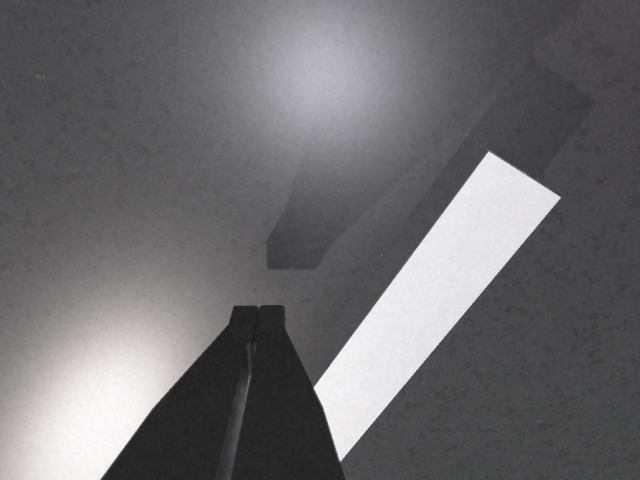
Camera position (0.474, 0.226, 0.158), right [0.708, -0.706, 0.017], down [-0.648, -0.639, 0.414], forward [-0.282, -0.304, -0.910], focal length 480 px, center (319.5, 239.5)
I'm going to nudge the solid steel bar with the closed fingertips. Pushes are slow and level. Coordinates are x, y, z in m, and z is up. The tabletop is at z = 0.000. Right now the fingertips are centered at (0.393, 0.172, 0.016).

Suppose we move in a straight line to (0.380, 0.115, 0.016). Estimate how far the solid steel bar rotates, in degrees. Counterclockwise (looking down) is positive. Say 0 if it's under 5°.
23
